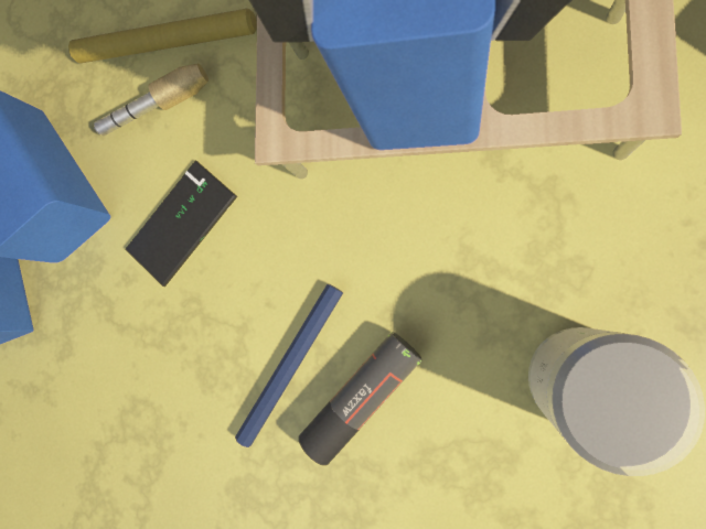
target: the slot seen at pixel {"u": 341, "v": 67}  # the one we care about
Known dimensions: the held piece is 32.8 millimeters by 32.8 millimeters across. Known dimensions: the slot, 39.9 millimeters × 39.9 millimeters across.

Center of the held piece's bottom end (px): (422, 94)
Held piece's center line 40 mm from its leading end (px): (409, 18)
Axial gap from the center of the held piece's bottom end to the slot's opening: 2.0 mm
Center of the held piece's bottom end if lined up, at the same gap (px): (340, 64)
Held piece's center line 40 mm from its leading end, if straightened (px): (409, 17)
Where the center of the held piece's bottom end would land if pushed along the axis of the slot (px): (422, 97)
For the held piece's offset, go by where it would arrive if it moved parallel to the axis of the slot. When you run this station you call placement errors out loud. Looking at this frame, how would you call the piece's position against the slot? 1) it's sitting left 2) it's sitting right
2
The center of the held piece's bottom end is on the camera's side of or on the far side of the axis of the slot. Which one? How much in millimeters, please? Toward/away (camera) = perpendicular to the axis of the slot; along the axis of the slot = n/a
Camera's side, 19.3 mm
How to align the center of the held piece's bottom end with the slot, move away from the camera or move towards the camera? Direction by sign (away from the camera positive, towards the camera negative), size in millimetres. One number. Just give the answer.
19.3
